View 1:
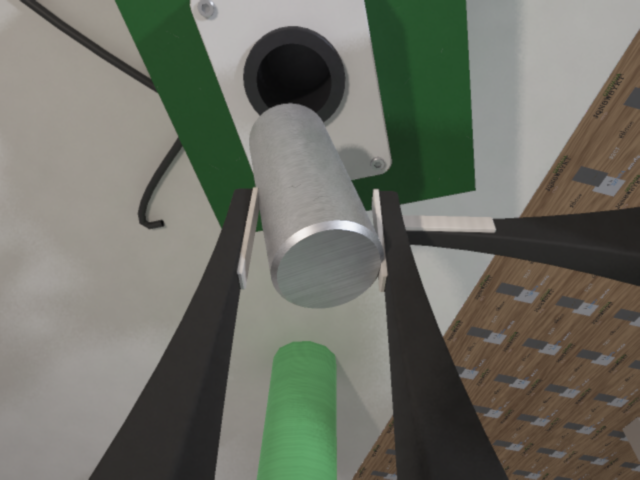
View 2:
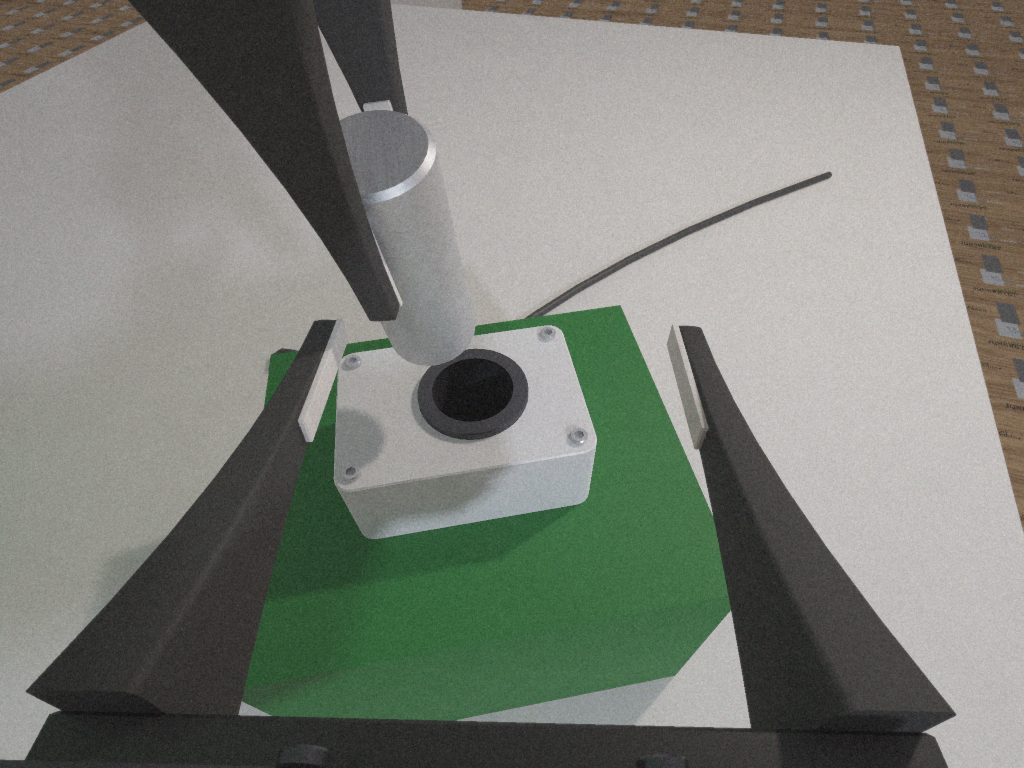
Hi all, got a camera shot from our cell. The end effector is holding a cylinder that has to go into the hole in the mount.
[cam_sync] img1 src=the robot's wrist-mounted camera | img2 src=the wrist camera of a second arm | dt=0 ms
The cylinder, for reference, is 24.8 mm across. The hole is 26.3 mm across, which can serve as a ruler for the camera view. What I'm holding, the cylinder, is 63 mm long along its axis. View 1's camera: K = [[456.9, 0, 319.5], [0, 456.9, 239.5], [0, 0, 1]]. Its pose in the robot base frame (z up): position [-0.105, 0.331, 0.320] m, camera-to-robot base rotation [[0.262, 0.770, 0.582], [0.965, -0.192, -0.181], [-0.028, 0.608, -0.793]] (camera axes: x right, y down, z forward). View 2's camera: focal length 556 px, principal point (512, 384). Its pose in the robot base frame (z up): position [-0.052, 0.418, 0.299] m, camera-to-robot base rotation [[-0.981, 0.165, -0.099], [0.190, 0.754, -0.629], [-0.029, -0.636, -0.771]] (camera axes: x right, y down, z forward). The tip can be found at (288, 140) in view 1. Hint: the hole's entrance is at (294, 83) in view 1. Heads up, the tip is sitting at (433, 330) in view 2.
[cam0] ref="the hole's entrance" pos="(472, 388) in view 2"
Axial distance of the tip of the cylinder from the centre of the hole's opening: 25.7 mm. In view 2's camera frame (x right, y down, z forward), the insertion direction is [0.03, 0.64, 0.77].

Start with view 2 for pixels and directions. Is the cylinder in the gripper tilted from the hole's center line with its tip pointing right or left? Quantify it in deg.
right, 4°
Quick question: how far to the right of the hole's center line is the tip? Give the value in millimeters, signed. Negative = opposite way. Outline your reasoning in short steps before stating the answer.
Tip at (433, 330), hole at (472, 388)
Gap along the axis ≈ 25.7 mm
Pushed straight in, it lands at (444, 386)
Its miss has a component of 28.0 px left
Scale that way ≈ 3.12 px/mm
Offset = 28.0 / 3.12 = 9.0 mm
Final answer: -9.0
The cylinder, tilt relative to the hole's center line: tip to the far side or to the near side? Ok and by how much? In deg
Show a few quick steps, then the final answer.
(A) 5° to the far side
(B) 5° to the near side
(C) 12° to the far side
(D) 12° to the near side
Tip at (433, 330)
50 mm back along its center line: (387, 200)
If it were straight, that would be at (401, 167)
The difference has a component of 26.1 px to the near side
At about 2.49 px/mm, that's 26.1 / 2.49 = 10.5 mm
Its rear end leans asin(10.5 / 50) = 12° that way, so its tip points to the far side
Final answer: C
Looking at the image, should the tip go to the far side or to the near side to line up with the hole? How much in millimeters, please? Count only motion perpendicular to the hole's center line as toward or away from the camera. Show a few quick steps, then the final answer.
View 2: tip at (433, 330), hole at (472, 388)
View 1: tip at (288, 140), hole at (294, 83)
Let g be the gap along the axis, d the offset away from view 2's camera, and s the offset to the right in view 2
s ≈ -9.0 mm
In view 2 it looks 18.2 mm out along the axis: 0.63 g + 0.77 d + 0.03 s = 18.2
In view 1 it looks 1.9 mm across the axis (right is positive): -0.87 d - 0.49 s = 1.9
Solving: g = 25.8 mm, d = 2.9 mm
Final answer: near side, 2.9 mm
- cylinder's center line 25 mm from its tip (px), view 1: (300, 180)
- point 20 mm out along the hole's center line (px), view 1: (289, 104)
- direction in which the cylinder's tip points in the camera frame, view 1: [-0.19, -0.61, 0.77]
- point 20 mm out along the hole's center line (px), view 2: (467, 345)
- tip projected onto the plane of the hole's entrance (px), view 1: (293, 109)
